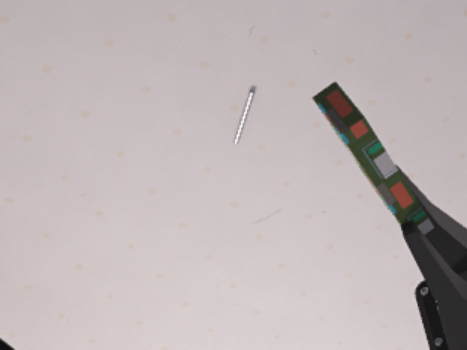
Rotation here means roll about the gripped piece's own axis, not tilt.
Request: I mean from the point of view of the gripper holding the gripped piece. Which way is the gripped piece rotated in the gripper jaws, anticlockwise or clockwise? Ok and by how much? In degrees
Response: Clockwise, 17°

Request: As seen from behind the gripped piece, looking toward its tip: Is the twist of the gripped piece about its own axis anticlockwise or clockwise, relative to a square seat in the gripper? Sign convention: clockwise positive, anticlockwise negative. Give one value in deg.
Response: 17
